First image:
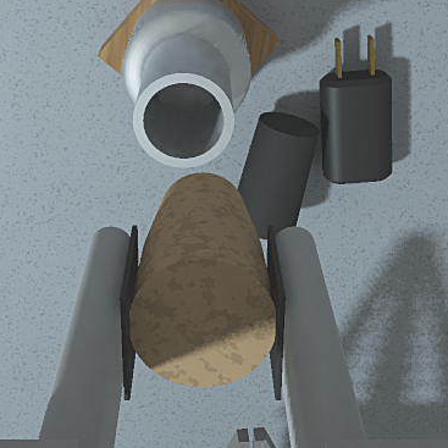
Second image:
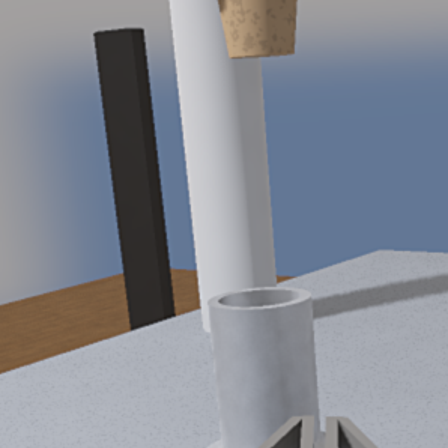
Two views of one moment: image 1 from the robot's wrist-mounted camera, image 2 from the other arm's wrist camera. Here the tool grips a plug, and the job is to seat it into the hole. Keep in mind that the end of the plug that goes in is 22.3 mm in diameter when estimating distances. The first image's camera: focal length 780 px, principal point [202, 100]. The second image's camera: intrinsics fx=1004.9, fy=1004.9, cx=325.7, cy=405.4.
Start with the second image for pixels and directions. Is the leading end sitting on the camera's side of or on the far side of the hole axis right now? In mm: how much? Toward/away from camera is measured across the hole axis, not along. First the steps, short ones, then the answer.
The second image: leading end at [262, 56], hole at [259, 297]
The first image: leading end at [202, 210], hole at [183, 121]
Let g be the gap along the axis, d the offset away from the second image's camera, and s the offset to the right in the second image
s ≈ 5.9 mm
In the second image it looks 62.9 mm out along the axis: 0.98 g + 0.2 d = 62.9
In the first image it looks 18.1 mm out along the axis: 0.35 g - 0.92 d - 0.16 s = 18.1
Solving: g = 63.5 mm, d = 3.4 mm
So: 3.4 mm to the far side
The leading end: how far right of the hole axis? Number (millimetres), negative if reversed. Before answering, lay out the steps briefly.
Leading end at [262, 56], hole at [259, 297]
Gap along the axis ≈ 63.5 mm
Pushed straight in, it lands at [280, 293]
Its miss has a component of 21.0 px right
Scale that way ≈ 3.57 px/mm
Offset = 21.0 / 3.57 = 5.9 mm
So: 5.9
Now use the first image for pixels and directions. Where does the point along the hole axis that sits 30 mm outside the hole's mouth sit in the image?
[180, 164]
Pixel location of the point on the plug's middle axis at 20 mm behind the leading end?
[202, 260]
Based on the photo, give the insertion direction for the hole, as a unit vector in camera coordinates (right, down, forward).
[0.00, -0.33, 0.94]
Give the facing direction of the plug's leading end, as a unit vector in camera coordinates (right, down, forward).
[0.00, -0.32, 0.95]
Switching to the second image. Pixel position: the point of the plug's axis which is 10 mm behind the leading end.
[258, 15]
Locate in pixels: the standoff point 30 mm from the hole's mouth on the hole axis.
[250, 188]
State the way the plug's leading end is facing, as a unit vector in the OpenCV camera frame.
[0.06, 0.95, 0.30]
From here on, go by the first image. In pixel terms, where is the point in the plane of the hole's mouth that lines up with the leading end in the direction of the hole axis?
[202, 107]
